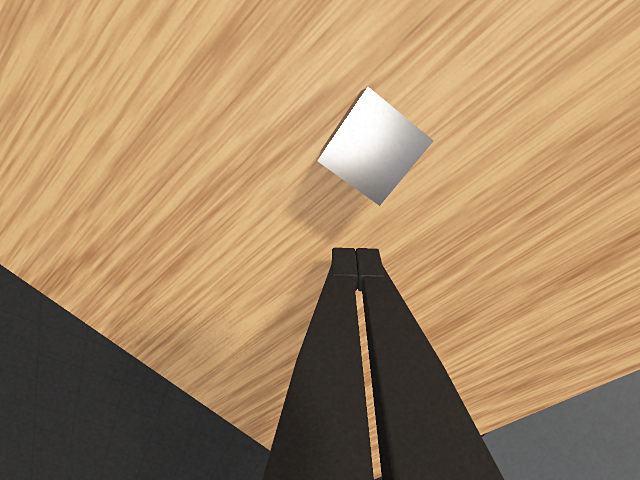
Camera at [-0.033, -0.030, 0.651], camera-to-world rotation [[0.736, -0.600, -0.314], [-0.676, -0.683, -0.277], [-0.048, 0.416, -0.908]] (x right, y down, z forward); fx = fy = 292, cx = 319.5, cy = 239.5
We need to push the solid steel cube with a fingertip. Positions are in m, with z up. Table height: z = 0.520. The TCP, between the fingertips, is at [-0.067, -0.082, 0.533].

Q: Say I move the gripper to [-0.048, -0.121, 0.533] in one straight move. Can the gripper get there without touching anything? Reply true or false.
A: true

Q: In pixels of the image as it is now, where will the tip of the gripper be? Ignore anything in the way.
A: [440, 286]
